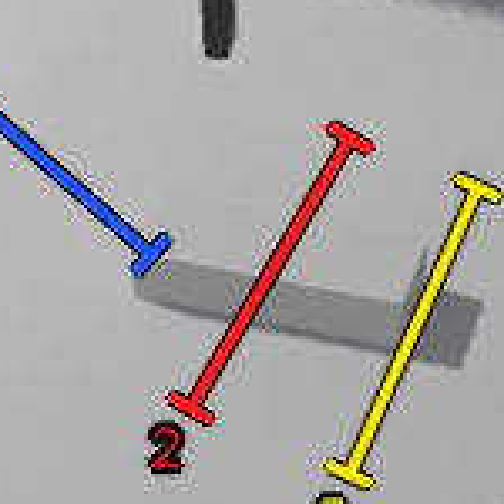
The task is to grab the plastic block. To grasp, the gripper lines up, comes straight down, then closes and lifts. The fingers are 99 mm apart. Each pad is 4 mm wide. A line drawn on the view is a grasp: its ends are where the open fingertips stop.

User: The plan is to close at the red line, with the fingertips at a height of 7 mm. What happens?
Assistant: It's held firmly, and lifts cleanly.
